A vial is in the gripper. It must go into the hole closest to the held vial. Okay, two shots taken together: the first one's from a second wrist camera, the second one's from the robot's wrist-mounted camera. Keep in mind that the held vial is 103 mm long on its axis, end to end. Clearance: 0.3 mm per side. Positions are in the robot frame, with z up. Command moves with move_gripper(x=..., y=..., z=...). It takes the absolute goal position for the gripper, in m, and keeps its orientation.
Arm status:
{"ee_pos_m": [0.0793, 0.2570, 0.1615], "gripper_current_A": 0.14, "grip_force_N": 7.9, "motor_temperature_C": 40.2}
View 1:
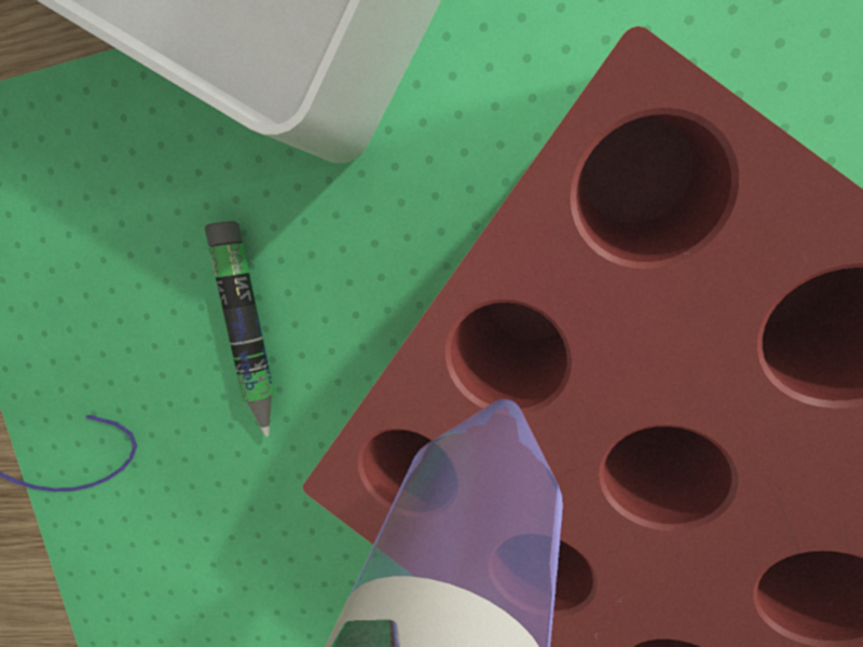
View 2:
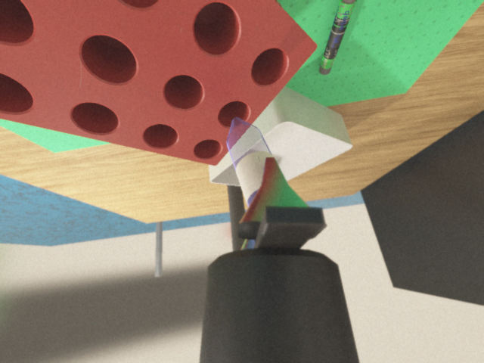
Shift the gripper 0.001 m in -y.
move_gripper(x=0.0793, y=0.2560, z=0.1615)
